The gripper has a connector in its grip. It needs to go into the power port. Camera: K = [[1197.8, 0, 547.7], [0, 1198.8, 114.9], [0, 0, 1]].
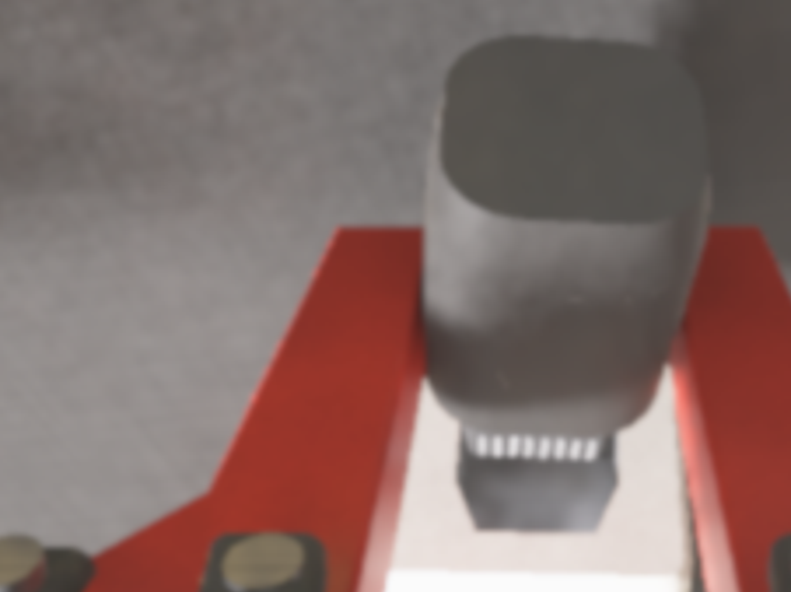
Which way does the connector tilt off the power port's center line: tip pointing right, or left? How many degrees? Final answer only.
left, 4.4°

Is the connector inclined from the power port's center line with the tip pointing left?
yes

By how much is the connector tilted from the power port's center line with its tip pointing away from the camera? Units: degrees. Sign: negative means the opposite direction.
6.8

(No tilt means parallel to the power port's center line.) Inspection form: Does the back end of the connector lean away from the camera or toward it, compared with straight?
The back end leans 6.8° toward the camera.

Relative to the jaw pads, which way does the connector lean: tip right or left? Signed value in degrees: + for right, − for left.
-4.5
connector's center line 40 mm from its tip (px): [572, 134]
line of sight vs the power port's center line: 32.0°
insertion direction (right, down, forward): [0.00, 0.75, 0.66]
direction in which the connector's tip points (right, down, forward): [-0.08, 0.66, 0.74]
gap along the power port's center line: 14.5 mm
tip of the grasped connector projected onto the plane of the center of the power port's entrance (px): [536, 468]
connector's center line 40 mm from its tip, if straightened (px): [532, 91]
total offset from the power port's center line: 0.1 mm
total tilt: 8.1°
